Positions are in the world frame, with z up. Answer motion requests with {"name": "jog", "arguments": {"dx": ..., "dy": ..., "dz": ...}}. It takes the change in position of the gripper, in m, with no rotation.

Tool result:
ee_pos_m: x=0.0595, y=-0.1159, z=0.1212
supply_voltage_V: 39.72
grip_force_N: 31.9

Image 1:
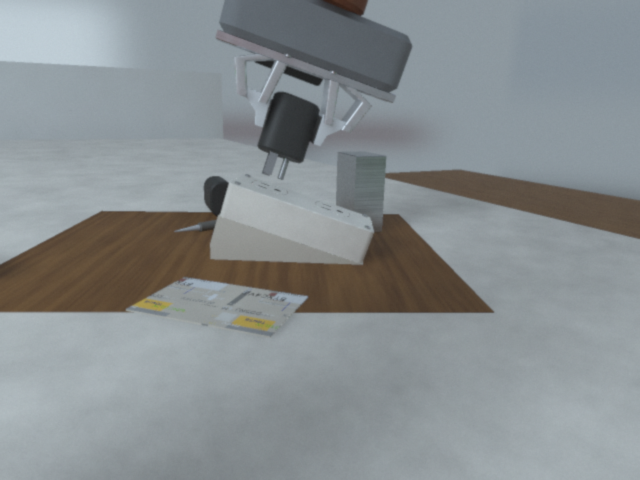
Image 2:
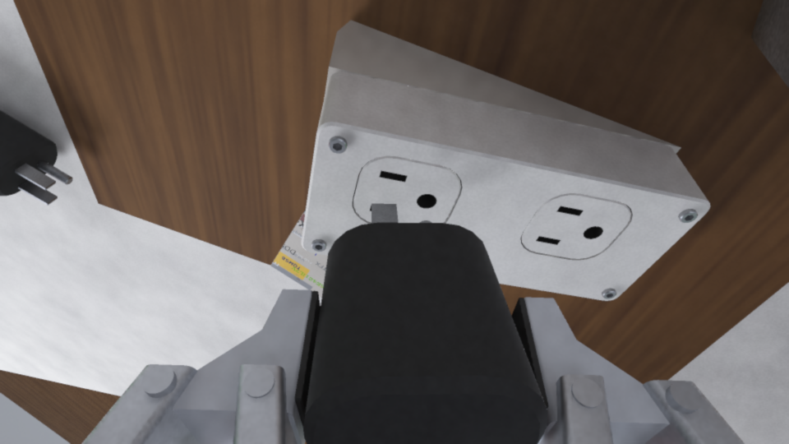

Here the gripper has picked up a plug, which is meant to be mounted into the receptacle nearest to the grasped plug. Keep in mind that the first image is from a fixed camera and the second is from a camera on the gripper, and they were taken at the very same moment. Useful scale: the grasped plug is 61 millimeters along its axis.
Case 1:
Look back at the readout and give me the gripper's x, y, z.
x=0.0595, y=-0.1159, z=0.1212
